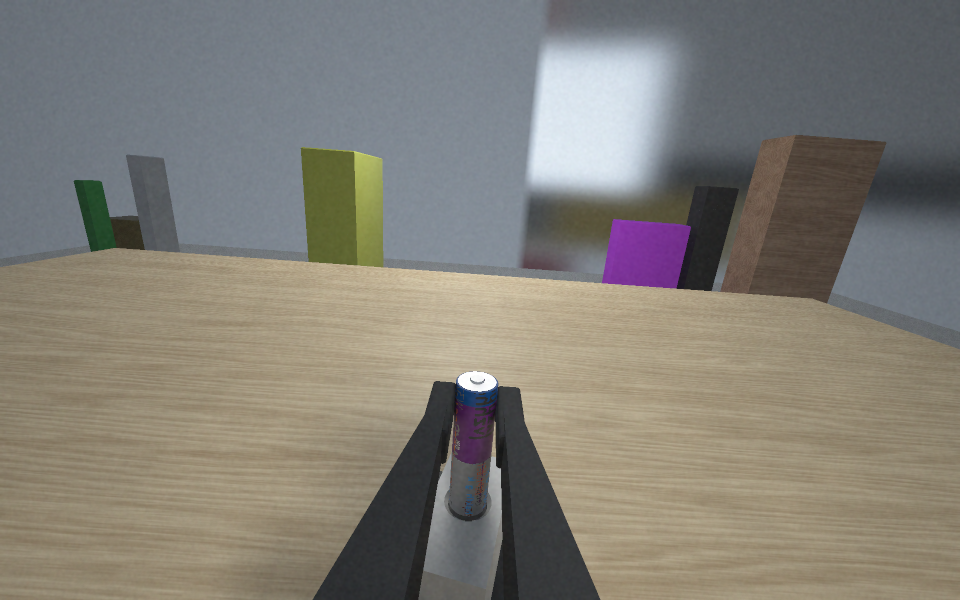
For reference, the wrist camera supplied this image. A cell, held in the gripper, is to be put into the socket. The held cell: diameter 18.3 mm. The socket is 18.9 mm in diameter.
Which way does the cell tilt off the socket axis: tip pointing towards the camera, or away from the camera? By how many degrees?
0 deg
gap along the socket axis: 0.2 mm
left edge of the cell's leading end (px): (449, 499)
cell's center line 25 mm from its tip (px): (471, 457)
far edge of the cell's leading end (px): (469, 485)
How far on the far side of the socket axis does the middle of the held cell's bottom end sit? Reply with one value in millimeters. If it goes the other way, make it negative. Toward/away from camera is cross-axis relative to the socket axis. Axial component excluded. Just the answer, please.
-0.1
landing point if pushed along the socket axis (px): (467, 500)
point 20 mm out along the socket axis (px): (470, 466)
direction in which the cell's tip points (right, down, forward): [-0.07, 0.95, 0.30]
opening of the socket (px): (467, 500)
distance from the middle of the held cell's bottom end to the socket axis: 0.1 mm
